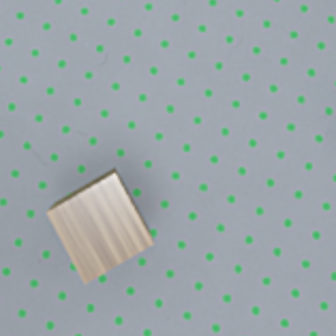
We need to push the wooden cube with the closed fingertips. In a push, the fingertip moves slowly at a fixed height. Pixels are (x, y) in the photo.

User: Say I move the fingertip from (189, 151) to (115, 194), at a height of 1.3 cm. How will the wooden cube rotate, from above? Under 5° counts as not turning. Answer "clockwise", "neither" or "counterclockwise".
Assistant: counterclockwise
